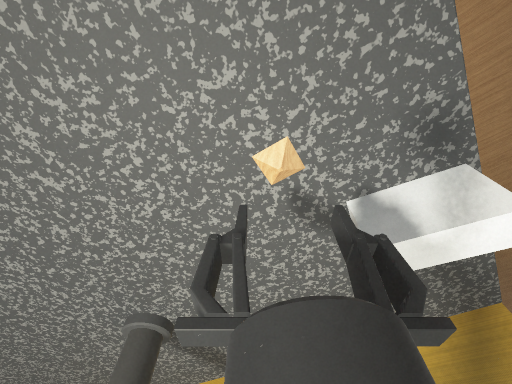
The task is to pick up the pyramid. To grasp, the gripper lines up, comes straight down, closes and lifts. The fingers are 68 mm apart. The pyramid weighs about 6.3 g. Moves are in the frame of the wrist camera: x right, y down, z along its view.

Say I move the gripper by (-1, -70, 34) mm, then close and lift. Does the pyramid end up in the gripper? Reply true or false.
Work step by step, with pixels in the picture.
Open fingertips: (248, 137) and (319, 137)
Their height above the table: 10 mm
Way in: clear.
Between the pads: nothing. They close 6 mm short of it.
Answer: false

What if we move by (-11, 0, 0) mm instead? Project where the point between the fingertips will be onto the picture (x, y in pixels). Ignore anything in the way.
(276, 214)

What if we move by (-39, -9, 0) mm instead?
(241, 204)

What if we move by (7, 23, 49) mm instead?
(290, 232)

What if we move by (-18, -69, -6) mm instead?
(267, 126)

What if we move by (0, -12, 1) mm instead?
(289, 199)

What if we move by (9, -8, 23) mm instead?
(295, 203)

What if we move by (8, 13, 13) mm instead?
(297, 228)
